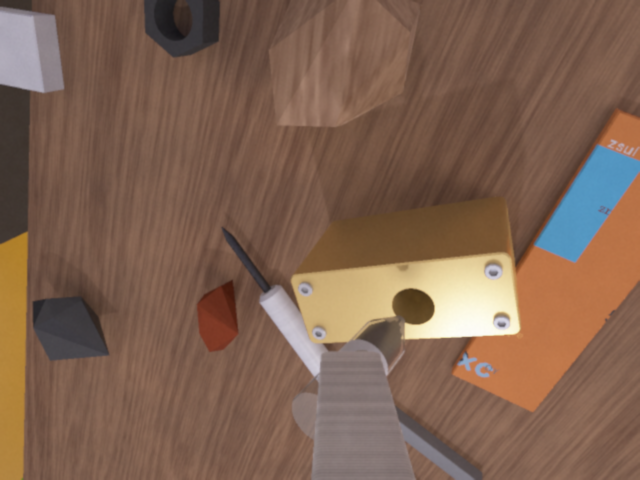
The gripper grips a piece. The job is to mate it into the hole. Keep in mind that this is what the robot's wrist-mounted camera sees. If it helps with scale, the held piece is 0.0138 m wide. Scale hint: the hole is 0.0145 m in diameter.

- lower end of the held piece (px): (399, 320)
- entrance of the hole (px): (413, 306)
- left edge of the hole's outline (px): (392, 300)
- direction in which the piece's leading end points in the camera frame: [0.52, -0.33, 0.79]
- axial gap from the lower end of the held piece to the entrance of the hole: 13.7 mm
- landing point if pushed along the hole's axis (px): (406, 297)
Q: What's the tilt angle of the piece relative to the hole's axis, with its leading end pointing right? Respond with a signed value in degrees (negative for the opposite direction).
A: +14
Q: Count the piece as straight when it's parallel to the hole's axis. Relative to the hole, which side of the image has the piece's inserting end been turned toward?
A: Right
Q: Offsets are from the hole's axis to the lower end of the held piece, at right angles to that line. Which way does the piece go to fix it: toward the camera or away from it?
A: Away from the camera, 2.7 mm.
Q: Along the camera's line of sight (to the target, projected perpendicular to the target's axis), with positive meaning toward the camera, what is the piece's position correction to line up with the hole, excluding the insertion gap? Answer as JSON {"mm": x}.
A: {"mm": -2.7}
